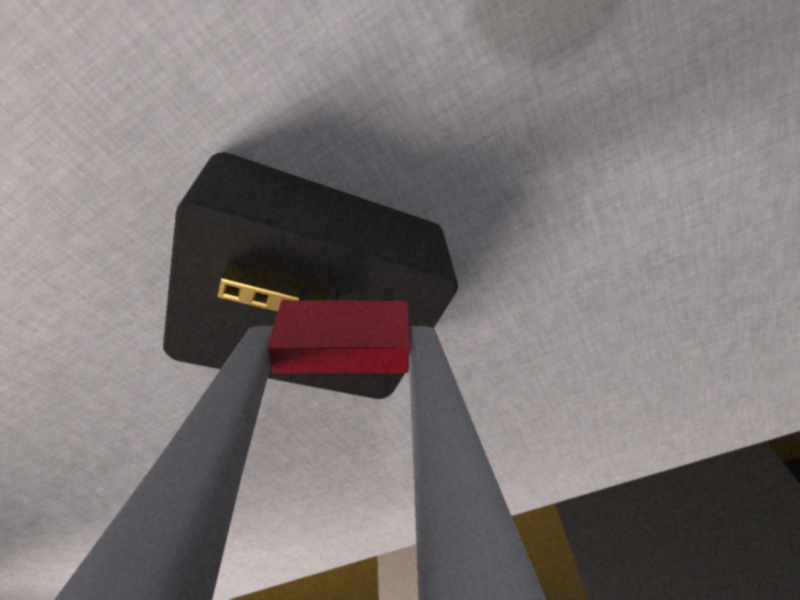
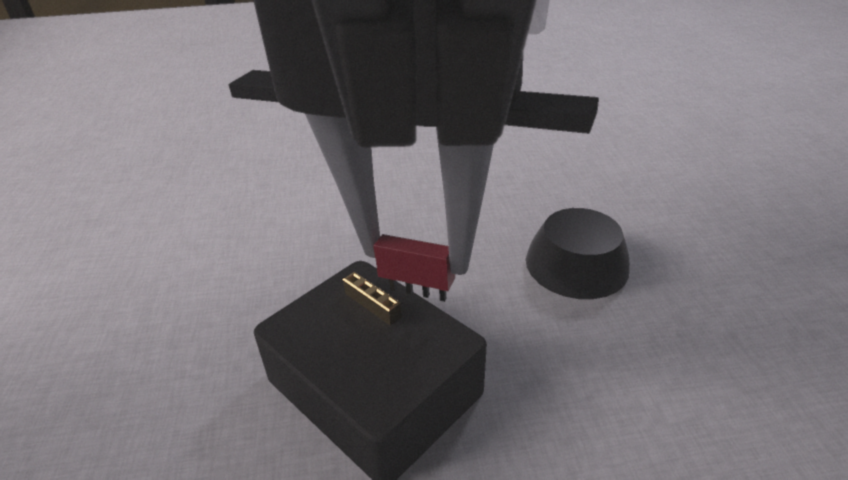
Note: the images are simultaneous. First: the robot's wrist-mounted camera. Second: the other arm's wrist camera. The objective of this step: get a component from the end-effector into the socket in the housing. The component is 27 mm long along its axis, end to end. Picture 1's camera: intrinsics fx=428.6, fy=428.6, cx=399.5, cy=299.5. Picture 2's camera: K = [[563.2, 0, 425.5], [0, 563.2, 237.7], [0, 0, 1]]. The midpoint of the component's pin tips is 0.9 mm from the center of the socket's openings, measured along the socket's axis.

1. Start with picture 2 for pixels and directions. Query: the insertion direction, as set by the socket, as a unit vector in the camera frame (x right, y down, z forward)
[0.03, 0.78, 0.62]
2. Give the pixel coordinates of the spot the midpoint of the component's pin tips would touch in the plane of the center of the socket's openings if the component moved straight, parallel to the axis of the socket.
(418, 295)
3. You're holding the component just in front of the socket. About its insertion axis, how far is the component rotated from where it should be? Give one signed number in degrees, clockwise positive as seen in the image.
-22°
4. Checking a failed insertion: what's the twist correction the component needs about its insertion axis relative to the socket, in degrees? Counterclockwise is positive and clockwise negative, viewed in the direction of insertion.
-22°
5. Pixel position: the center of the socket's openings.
(370, 290)
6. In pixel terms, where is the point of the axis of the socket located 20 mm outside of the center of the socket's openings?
(366, 256)
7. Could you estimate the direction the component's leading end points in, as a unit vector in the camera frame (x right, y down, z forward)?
[0.07, 0.81, 0.59]
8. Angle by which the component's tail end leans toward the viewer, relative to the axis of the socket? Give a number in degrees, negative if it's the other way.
-2
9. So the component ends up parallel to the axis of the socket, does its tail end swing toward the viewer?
Yes
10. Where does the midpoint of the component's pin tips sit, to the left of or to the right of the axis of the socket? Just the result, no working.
Right
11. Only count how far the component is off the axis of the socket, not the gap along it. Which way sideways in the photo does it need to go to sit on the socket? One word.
left
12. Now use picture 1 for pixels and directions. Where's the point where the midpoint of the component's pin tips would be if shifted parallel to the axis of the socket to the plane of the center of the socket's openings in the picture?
(348, 289)
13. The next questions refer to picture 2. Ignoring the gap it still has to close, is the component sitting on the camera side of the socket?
Yes
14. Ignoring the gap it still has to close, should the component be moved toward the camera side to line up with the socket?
No
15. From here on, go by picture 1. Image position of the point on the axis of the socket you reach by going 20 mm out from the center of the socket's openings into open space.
(263, 353)
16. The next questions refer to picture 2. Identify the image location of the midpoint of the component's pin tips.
(418, 294)
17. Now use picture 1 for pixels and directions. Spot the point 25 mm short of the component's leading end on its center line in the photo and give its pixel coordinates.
(340, 355)
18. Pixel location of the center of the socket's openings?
(274, 302)
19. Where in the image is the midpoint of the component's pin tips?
(348, 291)
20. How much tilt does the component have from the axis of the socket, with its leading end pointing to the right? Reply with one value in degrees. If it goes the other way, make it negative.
3
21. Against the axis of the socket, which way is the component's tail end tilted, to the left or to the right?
Left
